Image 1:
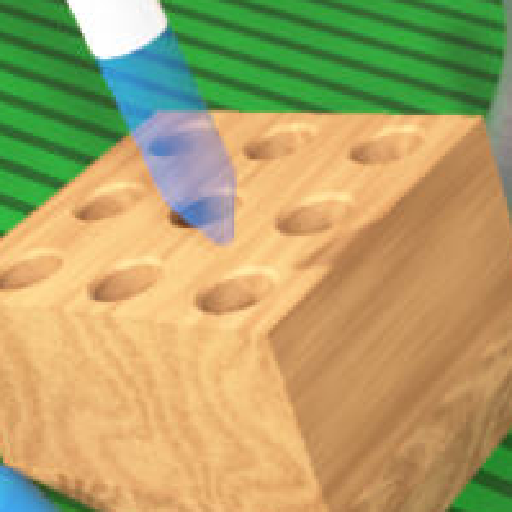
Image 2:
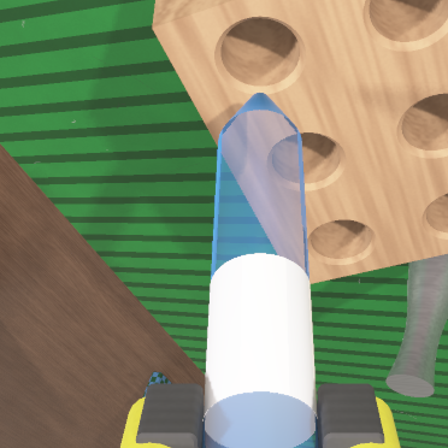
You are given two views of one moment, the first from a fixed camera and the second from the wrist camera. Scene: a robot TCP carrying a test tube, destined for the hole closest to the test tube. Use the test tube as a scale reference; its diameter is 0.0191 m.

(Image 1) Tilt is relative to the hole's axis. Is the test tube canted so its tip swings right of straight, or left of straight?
Right

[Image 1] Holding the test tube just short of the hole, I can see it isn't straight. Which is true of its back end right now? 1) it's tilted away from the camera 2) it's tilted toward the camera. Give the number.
2

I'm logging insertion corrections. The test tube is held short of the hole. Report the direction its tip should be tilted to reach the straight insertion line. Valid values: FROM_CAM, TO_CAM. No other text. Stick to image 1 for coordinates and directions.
TO_CAM

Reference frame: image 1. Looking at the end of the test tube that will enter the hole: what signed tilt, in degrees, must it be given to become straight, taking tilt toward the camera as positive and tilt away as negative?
2°

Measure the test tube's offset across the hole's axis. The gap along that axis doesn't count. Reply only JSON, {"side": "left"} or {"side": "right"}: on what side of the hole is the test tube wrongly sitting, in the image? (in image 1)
{"side": "right"}
